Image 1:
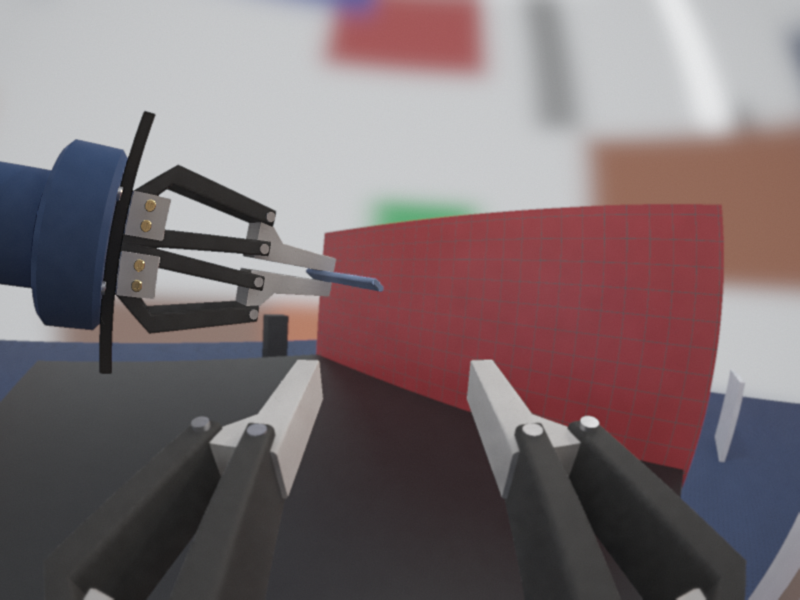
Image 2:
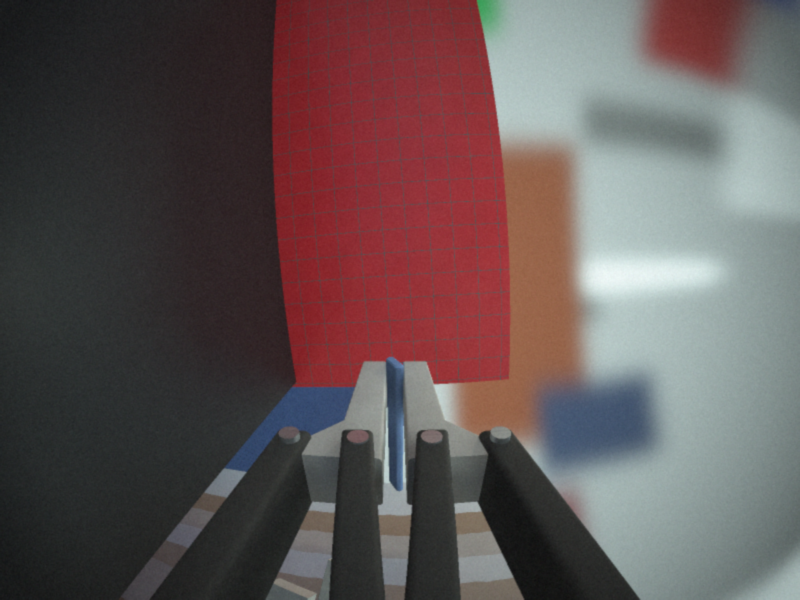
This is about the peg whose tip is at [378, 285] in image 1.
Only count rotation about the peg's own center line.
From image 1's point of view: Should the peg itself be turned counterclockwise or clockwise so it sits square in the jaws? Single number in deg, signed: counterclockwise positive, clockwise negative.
28
